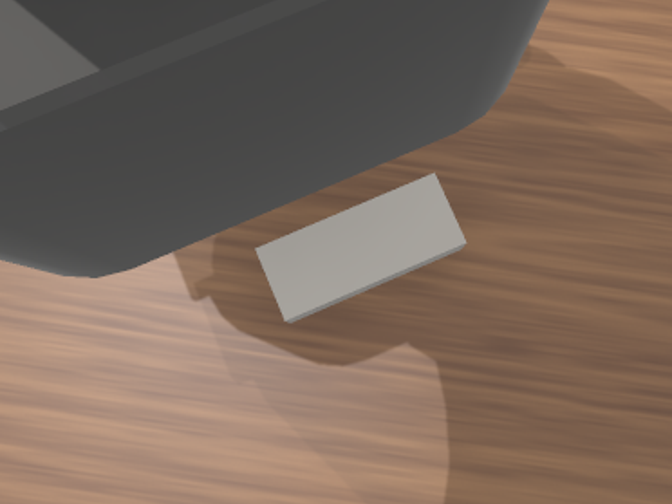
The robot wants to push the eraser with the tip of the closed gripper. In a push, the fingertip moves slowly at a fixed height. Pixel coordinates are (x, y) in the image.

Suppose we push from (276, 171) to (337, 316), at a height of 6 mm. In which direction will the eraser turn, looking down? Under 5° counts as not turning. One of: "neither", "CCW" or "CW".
CCW
